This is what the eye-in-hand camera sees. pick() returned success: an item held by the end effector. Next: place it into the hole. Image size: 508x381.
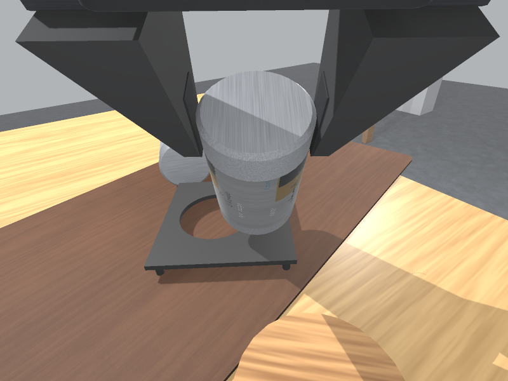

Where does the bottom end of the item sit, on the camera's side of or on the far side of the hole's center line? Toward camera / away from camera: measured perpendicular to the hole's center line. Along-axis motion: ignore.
Camera's side
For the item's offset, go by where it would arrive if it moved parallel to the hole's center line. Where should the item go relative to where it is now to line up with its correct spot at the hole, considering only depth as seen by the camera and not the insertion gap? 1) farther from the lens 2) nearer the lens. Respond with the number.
1
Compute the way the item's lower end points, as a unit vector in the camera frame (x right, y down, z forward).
[0.01, 0.48, 0.88]
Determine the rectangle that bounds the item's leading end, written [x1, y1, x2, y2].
[223, 172, 290, 232]
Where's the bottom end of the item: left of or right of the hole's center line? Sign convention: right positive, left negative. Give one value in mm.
28.2
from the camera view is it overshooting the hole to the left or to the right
to the right
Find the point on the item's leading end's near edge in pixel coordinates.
(261,232)
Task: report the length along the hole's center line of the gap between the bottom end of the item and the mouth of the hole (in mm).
21.8 mm
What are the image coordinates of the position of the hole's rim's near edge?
(216,238)
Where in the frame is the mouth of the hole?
(215,214)
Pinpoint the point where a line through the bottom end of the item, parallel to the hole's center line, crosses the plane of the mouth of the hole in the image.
(257,227)
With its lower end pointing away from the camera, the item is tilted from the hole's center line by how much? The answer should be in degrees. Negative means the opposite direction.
28
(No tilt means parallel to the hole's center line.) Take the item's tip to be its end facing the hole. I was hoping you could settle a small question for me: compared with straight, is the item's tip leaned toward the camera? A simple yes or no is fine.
No
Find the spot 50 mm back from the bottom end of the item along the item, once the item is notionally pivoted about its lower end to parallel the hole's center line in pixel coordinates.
(252,124)
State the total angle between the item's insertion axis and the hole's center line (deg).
28°
